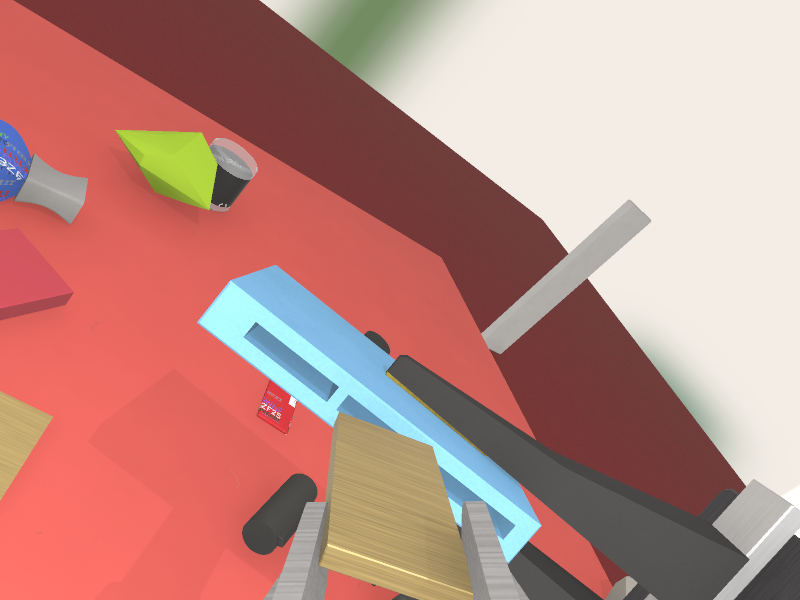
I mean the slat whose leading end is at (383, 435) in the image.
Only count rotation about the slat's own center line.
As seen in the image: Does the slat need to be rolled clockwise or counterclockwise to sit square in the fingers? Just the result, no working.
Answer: Counterclockwise

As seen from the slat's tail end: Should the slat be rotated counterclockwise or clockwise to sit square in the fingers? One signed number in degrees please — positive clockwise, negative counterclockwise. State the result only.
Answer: -23

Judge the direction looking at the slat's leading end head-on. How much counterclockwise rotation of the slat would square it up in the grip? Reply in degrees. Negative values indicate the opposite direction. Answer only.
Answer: -23

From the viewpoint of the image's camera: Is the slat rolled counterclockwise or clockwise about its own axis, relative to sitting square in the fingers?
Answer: Clockwise
